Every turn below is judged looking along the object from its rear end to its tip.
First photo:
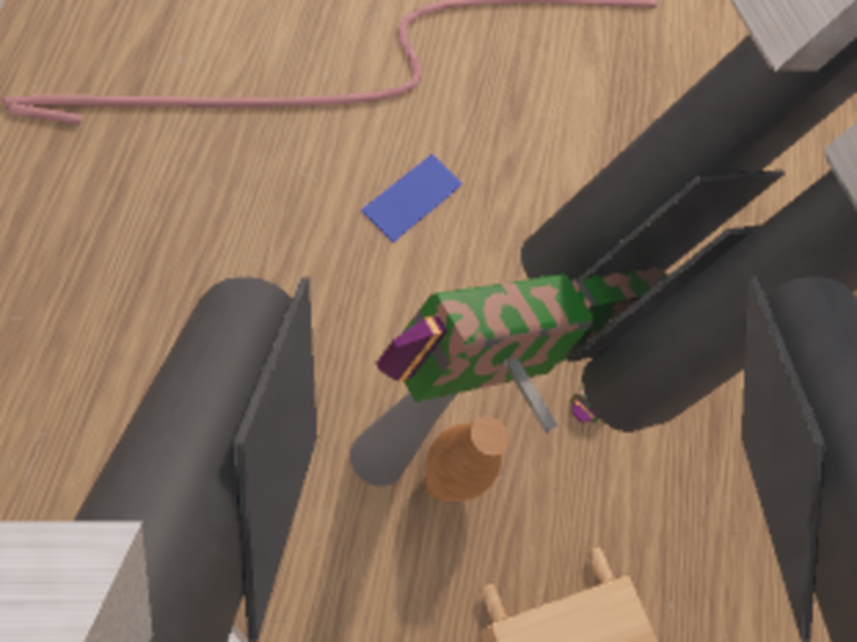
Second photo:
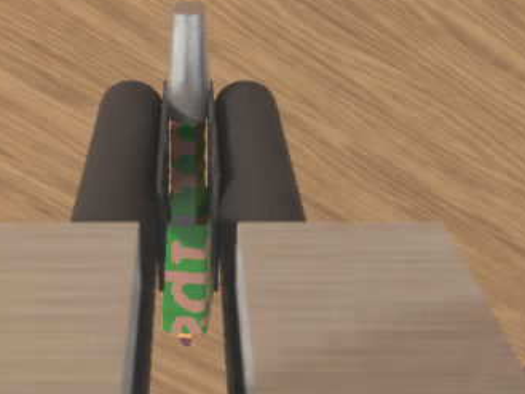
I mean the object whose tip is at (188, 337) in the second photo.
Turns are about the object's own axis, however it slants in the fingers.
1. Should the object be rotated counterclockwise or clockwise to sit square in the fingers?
Counterclockwise
